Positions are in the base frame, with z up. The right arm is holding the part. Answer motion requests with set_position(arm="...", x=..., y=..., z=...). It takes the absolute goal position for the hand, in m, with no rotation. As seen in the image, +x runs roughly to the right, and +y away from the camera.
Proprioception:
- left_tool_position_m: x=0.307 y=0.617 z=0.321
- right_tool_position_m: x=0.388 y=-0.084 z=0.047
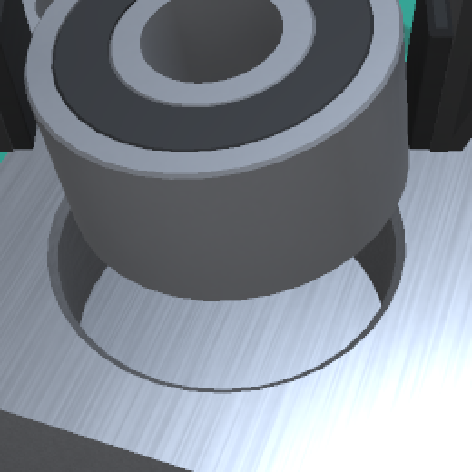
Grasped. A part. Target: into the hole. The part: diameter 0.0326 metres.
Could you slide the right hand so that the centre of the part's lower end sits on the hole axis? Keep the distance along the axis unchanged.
set_position(arm="right", x=0.387, y=-0.087, z=0.047)

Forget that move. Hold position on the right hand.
set_position(arm="right", x=0.388, y=-0.084, z=0.047)
